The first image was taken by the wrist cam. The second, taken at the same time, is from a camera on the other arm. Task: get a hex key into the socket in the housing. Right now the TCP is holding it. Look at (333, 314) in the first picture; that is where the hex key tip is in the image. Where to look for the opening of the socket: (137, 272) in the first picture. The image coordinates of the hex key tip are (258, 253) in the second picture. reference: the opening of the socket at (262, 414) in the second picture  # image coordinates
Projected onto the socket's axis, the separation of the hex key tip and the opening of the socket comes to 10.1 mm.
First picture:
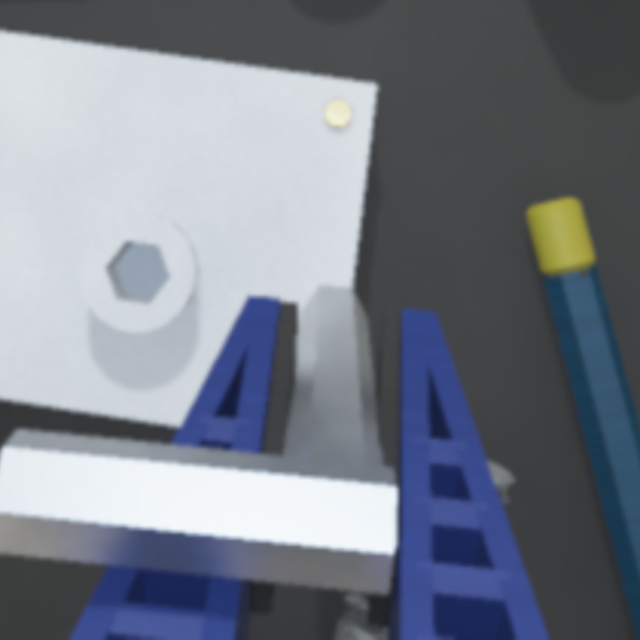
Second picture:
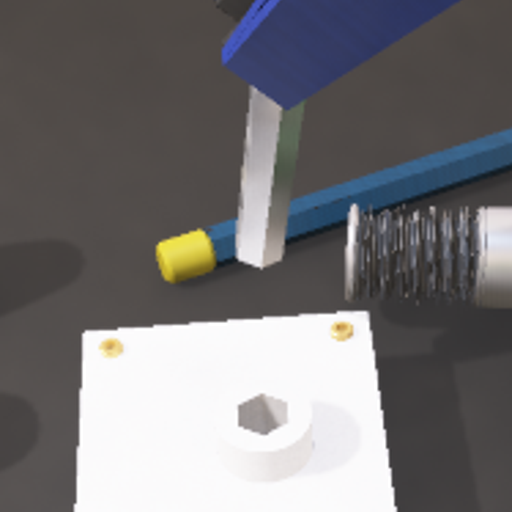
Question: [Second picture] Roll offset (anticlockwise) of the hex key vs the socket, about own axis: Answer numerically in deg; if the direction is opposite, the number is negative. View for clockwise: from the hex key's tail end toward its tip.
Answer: 3

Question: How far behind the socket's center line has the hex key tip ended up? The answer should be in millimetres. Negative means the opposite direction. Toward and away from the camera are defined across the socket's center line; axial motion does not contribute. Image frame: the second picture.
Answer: 29.5

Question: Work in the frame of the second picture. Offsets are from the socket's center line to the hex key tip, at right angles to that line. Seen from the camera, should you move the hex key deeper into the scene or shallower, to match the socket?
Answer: Shallower
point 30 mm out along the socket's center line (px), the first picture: (107, 278)
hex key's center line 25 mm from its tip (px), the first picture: (333, 359)
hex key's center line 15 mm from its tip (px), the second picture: (266, 183)
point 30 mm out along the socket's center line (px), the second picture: (251, 281)
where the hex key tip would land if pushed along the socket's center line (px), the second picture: (261, 295)
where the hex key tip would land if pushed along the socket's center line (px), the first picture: (331, 310)

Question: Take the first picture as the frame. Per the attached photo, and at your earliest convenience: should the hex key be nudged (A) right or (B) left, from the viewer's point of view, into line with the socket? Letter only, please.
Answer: B

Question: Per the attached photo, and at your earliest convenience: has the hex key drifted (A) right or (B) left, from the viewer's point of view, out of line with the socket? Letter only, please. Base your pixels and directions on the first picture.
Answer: A
